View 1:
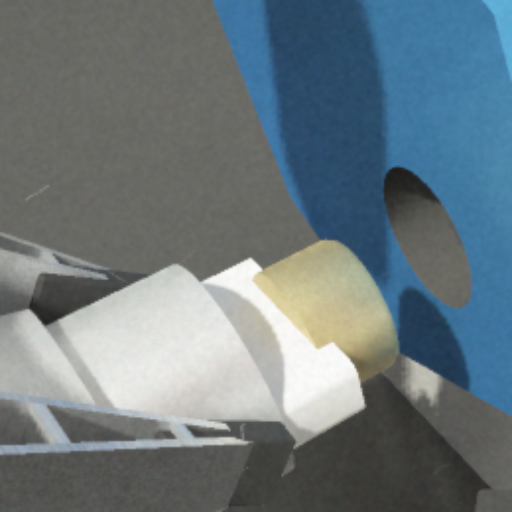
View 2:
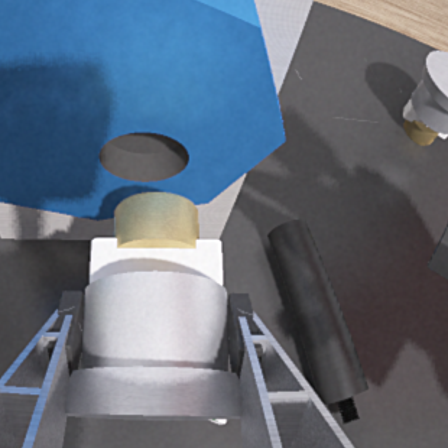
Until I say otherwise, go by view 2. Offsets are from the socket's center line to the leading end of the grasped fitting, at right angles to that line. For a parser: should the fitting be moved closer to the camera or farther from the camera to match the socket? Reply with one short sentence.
It should be moved closer to the camera.
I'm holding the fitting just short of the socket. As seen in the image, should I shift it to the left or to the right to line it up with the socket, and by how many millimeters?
To the left, 4.2 mm
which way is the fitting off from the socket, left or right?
right
